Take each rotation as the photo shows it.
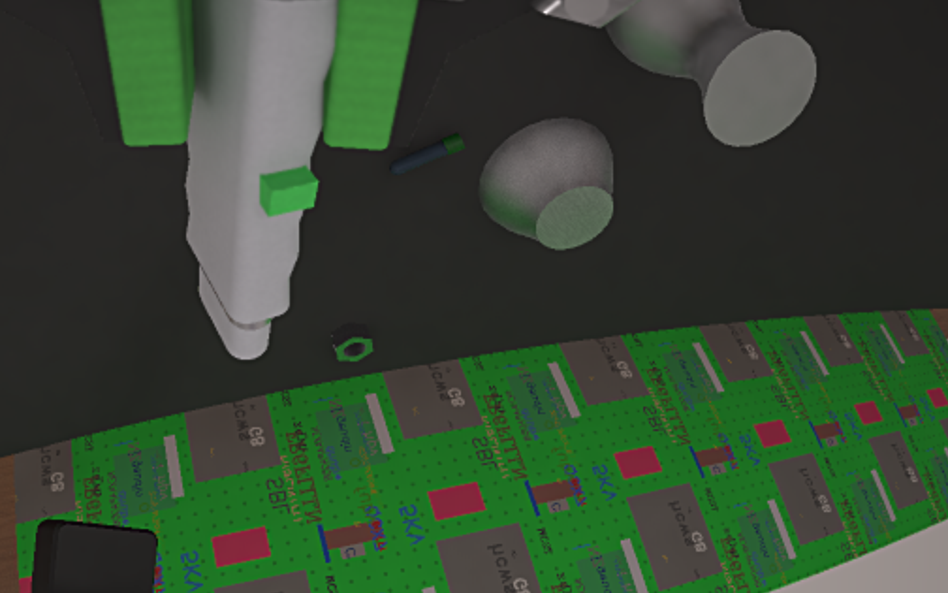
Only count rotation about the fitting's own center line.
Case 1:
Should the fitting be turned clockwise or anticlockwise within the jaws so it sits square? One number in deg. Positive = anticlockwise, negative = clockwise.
-24.6

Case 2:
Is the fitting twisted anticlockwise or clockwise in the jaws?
anticlockwise
